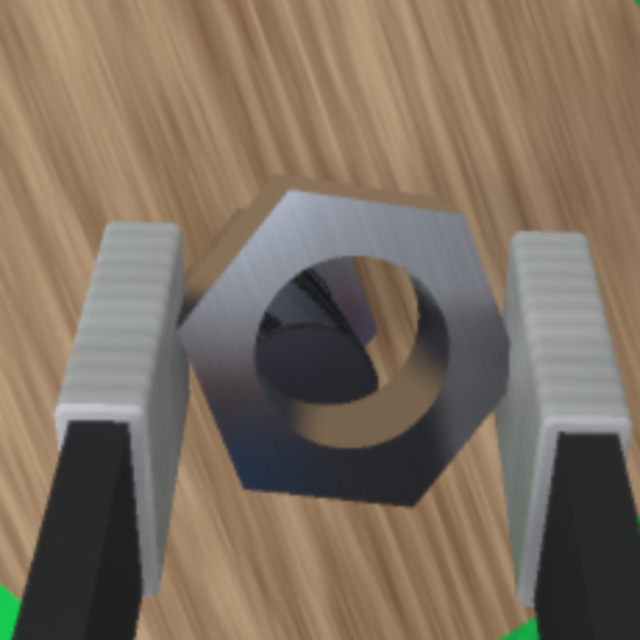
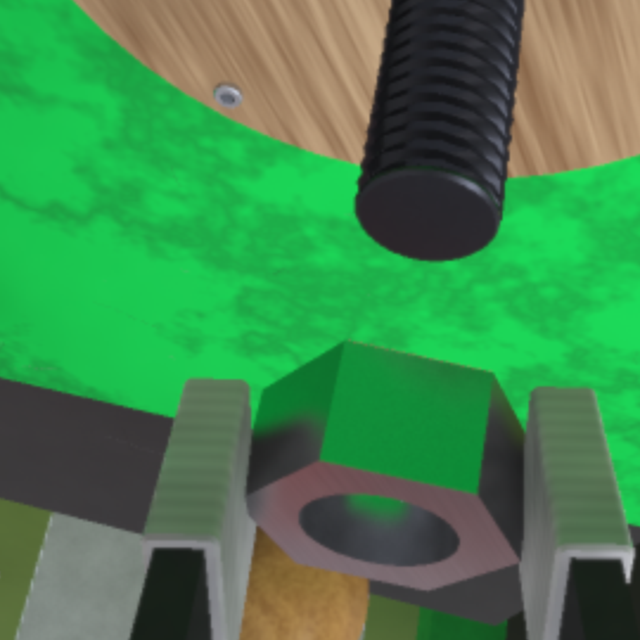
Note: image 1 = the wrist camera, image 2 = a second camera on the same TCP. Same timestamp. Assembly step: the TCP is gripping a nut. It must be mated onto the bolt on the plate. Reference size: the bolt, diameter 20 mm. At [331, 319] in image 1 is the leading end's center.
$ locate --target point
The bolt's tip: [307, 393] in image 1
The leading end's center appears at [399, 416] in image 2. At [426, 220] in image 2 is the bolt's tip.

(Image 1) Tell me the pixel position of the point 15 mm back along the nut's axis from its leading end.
[350, 348]
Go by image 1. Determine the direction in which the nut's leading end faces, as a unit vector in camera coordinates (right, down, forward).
[-0.13, -0.16, 0.98]
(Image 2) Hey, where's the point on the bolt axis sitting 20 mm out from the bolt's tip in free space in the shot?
[408, 348]
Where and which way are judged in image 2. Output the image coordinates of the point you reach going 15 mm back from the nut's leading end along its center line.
[380, 517]
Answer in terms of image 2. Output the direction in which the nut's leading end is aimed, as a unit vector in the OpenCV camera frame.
[0.16, -0.85, 0.50]
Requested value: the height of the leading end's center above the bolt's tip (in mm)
22.1 mm
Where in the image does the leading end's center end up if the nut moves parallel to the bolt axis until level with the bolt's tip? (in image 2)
[418, 281]
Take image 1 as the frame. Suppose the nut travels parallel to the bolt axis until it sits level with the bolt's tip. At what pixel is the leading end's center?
[313, 290]
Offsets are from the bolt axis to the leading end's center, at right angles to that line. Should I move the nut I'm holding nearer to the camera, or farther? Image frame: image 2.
I should move it nearer.
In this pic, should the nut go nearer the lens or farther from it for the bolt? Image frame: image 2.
Nearer
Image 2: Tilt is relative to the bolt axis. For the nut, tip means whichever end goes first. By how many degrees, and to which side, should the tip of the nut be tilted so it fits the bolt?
2° to the left
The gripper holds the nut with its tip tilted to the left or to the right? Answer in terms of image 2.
The tip is tilted to the right.
